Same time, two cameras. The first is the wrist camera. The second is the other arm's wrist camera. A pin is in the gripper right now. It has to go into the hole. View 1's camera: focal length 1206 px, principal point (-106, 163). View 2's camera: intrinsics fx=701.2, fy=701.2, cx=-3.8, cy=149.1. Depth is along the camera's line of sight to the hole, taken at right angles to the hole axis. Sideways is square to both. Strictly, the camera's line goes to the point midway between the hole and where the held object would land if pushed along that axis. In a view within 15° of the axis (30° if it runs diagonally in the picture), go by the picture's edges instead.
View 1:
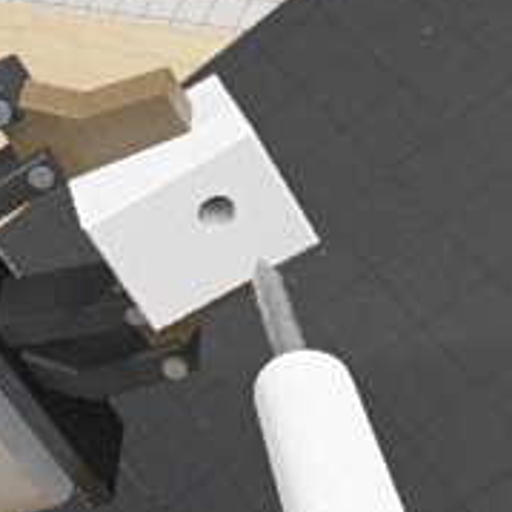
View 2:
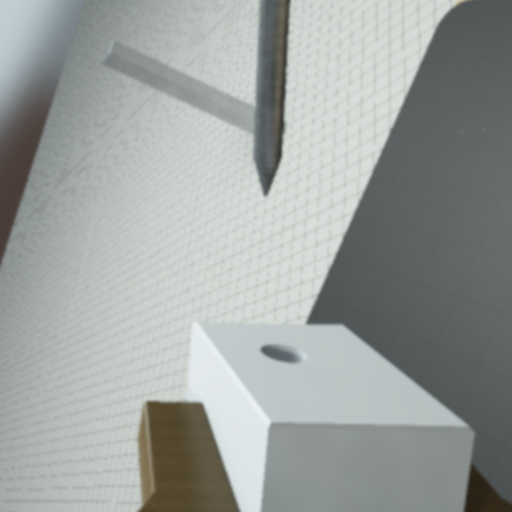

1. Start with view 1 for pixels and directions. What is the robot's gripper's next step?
Tilt the pin's back end 5.6° to the right and 4.2° away from the viewer, pivoting on its tip. Shift the pin 2 mm to the left and 4 mm away from the viewer. Then push it straight in.
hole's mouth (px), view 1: (217, 212)
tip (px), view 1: (259, 259)
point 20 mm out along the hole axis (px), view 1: (249, 272)
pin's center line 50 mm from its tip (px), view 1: (329, 473)
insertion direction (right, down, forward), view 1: [-0.01, -0.43, 0.90]
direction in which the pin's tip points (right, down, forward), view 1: [0.11, -0.42, 0.90]
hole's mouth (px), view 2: (283, 353)
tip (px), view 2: (265, 196)
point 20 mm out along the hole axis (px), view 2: (295, 225)
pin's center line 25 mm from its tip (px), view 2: (273, 28)
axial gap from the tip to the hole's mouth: 24 mm
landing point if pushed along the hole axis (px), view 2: (252, 345)
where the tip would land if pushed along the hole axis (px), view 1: (220, 188)
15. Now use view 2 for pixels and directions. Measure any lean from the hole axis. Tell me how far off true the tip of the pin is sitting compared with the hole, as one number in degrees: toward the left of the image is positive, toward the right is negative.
-2.0°
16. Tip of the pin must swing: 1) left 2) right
1
